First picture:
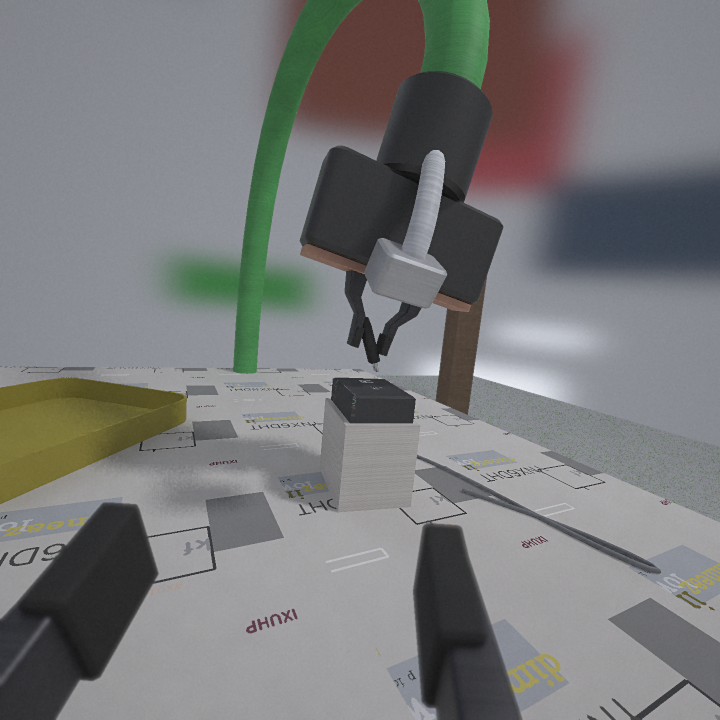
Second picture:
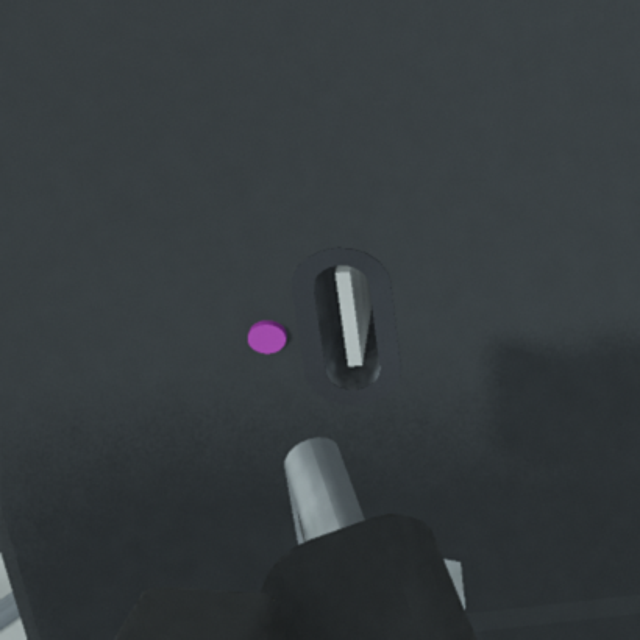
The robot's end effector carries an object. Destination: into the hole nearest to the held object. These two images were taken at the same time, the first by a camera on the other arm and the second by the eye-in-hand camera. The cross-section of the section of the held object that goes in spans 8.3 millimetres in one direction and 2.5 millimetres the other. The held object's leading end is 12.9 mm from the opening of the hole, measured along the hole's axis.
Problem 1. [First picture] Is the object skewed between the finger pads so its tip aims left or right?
right

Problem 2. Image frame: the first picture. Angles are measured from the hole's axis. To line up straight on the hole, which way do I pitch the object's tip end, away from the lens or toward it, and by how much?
Toward the lens, 5°

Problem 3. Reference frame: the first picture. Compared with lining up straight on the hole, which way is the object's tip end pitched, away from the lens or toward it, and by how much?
Away from the lens, 5°

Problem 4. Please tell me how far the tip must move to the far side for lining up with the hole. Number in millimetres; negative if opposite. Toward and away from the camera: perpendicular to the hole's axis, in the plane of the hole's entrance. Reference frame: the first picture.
0

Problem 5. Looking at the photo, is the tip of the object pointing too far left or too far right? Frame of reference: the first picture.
It's pointing too far right.

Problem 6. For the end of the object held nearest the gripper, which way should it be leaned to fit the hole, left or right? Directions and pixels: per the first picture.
right

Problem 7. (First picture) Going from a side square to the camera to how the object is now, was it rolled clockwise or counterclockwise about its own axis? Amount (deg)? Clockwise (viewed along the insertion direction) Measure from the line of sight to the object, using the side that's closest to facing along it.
Unclear from this view: probably between 1° clockwise and 41° counterclockwise. A closer look or another angle would help.
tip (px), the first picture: (376, 370)
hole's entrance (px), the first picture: (375, 388)
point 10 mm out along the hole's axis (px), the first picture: (376, 374)
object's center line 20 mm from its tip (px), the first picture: (370, 344)
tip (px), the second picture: (318, 499)
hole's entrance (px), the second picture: (347, 328)
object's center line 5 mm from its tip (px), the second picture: (343, 573)
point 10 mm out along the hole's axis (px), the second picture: (323, 453)
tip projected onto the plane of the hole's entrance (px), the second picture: (349, 331)
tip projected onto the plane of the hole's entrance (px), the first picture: (374, 388)

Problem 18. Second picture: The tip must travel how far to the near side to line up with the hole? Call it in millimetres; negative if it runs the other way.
0
